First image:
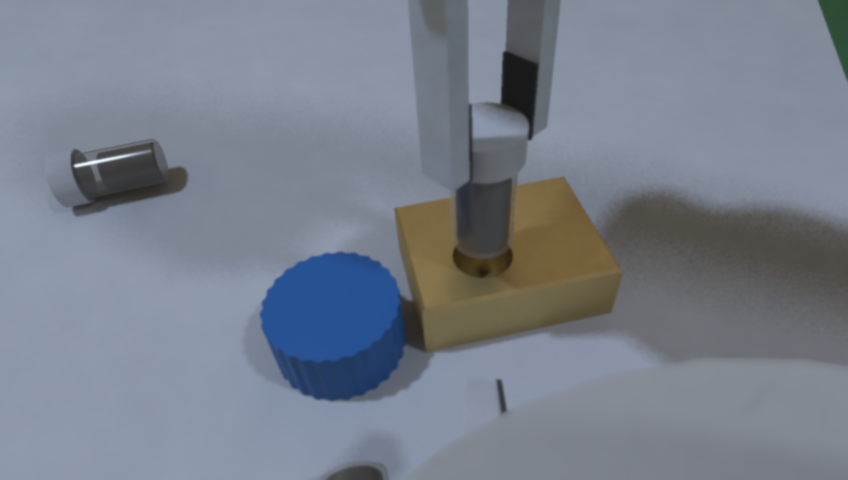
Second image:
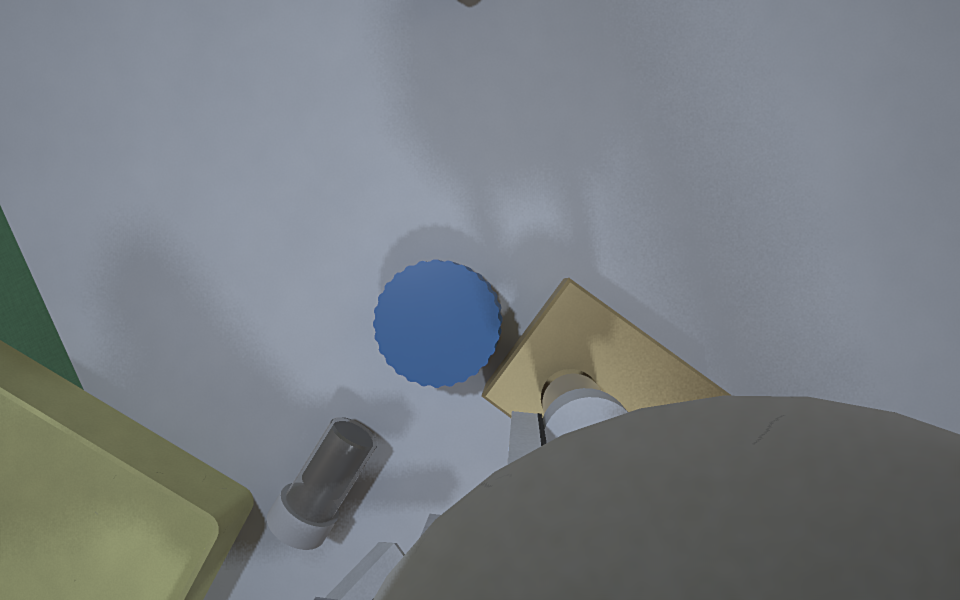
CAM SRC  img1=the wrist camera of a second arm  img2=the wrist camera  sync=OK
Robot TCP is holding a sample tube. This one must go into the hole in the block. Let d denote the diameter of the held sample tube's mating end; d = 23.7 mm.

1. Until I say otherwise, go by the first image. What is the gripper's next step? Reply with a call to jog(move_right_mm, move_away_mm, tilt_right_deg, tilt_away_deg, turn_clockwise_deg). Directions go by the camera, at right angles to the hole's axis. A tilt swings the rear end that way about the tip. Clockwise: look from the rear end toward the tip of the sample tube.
jog(0.1, -0.1, 0, 0, 0)
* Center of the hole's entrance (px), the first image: (482, 255)
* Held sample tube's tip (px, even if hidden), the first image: (482, 238)
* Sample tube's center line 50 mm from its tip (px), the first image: (484, 130)
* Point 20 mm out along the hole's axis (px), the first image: (483, 218)
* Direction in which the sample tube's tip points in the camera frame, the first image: [0.06, 0.69, 0.72]
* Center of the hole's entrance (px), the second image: (570, 398)
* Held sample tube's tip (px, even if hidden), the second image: (573, 403)
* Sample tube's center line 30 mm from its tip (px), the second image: (582, 425)
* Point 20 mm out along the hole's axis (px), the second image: (576, 410)
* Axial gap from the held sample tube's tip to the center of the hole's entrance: 9.3 mm
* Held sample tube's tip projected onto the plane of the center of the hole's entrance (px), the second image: (570, 398)
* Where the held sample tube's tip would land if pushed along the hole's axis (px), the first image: (482, 255)

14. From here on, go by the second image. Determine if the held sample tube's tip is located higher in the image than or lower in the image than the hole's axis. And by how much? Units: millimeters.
Higher, 0.2 mm
